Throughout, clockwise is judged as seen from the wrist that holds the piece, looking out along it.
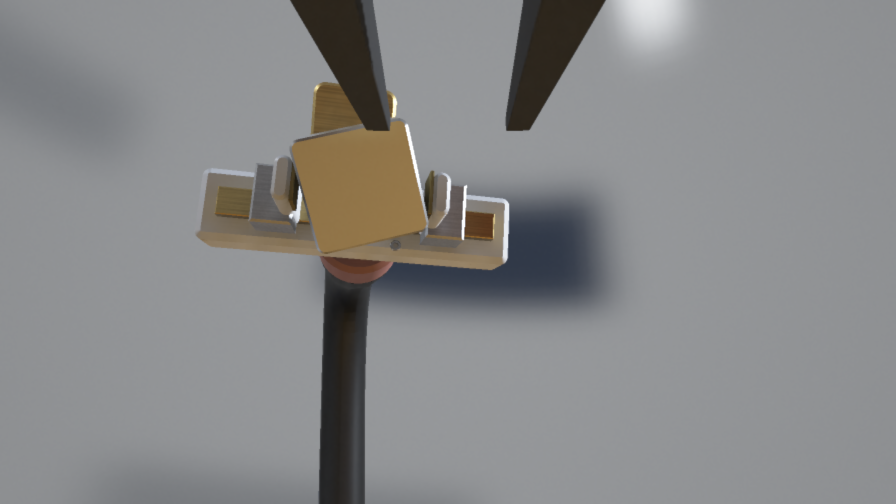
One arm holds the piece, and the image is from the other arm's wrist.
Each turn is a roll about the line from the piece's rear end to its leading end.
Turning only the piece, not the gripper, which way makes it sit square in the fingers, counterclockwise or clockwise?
counterclockwise
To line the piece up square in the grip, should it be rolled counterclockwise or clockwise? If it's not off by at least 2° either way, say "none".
counterclockwise
